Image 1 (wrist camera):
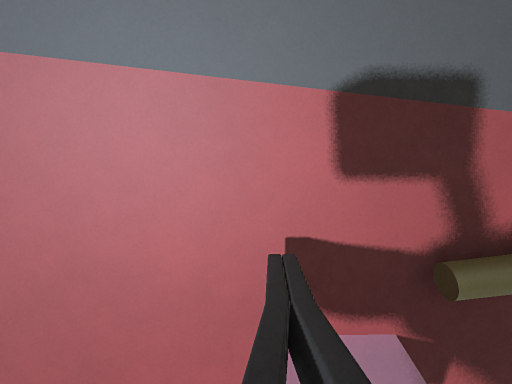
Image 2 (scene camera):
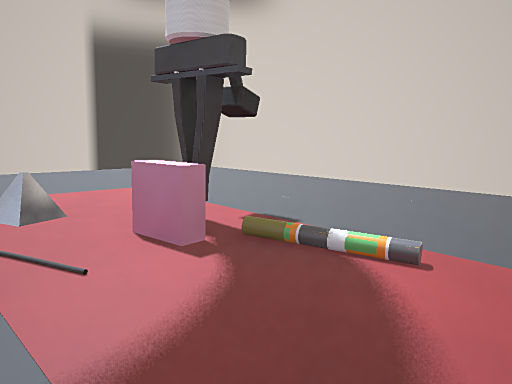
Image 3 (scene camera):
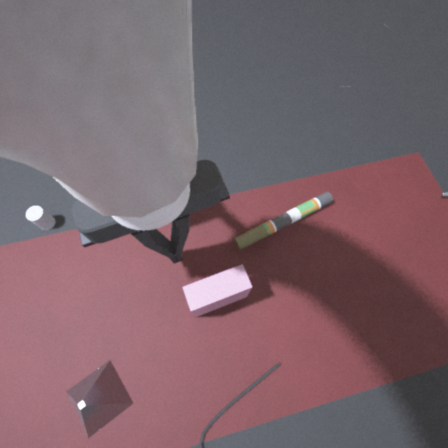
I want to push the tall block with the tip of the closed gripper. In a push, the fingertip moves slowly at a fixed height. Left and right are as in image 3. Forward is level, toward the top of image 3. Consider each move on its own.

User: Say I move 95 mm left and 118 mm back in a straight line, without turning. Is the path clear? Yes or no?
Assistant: Yes

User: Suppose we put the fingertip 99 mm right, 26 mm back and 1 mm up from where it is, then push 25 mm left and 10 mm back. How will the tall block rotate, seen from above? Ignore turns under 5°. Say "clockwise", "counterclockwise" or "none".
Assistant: none

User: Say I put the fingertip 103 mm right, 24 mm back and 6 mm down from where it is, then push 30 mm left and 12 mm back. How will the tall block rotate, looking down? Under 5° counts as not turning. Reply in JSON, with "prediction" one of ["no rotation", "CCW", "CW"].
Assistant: {"prediction": "no rotation"}

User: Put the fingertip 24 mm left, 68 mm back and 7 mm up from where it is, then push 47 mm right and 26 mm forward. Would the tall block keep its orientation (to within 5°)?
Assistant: No

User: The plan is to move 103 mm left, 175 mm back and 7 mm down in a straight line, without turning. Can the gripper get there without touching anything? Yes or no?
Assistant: No

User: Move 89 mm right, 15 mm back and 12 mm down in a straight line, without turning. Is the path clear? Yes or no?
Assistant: No
